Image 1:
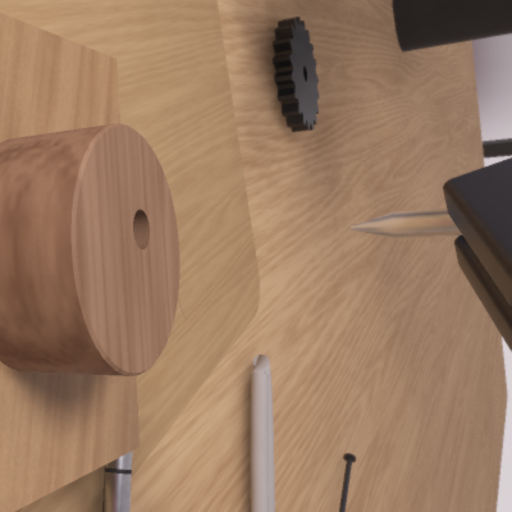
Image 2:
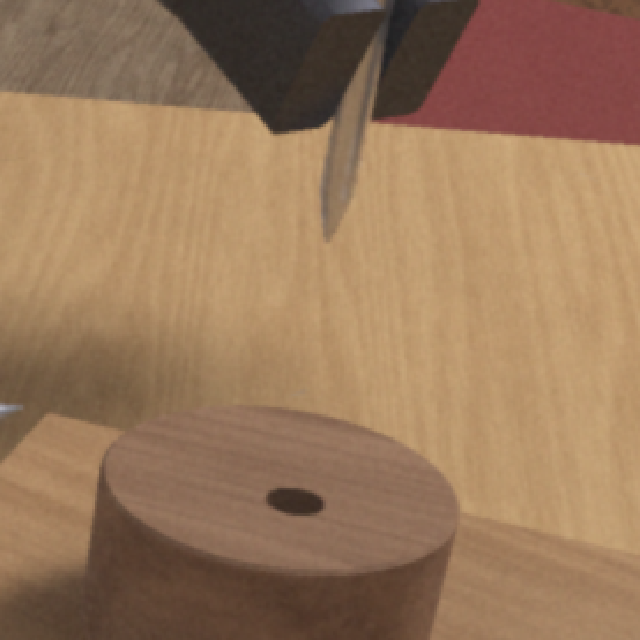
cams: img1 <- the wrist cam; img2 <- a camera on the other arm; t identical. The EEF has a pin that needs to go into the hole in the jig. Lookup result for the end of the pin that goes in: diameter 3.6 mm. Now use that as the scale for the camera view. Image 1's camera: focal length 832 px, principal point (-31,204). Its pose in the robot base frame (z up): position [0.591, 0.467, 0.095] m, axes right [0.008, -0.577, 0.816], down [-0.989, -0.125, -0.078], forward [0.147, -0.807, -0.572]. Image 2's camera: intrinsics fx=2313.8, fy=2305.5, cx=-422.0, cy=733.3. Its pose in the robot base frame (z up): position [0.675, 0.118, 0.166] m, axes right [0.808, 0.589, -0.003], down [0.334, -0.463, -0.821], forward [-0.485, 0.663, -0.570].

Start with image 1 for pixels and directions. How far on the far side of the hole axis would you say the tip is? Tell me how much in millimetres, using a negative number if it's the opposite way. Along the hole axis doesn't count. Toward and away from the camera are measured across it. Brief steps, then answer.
Image 1: tip at (351,227), hole at (141,229)
Image 2: tip at (327,242), hole at (295,501)
Let g be the gap along the axis, d the offset away from image 1's camera, and s the offset downward in image 1
s ≈ 1.7 mm
In image 1 it looks 28.4 mm out along the axis: 0.92 g + 0.4 d = 28.4
In image 2 it looks 26.6 mm out along the axis: 0.89 g - 0.46 d + 0.08 s = 26.6
Solving: g = 30.4 mm, d = 1.2 mm
Answer: 1.2
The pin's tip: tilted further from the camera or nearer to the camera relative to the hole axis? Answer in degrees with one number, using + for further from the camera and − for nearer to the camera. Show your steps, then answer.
If it were straight, the pin would be seen about 80° from end-on
It's seen about 80° from end-on
Its back end leans 80 - 80 = 0°
Answer: 0
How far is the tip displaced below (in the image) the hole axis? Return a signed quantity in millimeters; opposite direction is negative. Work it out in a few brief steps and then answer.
Tip at (351,227), hole at (141,229)
Gap along the axis ≈ 30.4 mm
Pushed straight in, it lands at (145,239)
Its miss has a component of 10.6 px toward the bottom of the picture
Scale that way ≈ 6.3 px/mm
Offset = 10.6 / 6.3 = 1.7 mm
Answer: 1.7
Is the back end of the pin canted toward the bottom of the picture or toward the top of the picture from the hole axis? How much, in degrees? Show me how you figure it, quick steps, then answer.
Tip at (351,227)
10 mm back along its center line: (433,223)
If it were straight, that would be at (433,223)
The difference has a component of 0.0 px toward the top of the picture
At about 7.61 px/mm, that's 0.0 / 7.61 = 0.0 mm
Its back end leans asin(0.0 / 10) = 0° that way
Answer: 0°
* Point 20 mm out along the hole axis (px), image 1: (270,221)
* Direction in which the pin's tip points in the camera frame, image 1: [-0.82, 0.08, 0.57]
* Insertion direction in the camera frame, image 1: [-0.82, 0.08, 0.57]
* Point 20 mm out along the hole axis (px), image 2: (328,334)
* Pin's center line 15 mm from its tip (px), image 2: (354,99)
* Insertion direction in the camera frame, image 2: [0.00, 0.82, 0.57]
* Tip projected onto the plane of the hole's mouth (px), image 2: (277,502)
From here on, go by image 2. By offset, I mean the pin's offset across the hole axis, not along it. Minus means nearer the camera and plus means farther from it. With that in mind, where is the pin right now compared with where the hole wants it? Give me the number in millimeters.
-0.8 mm
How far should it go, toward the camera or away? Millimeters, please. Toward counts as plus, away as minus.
-0.8 mm
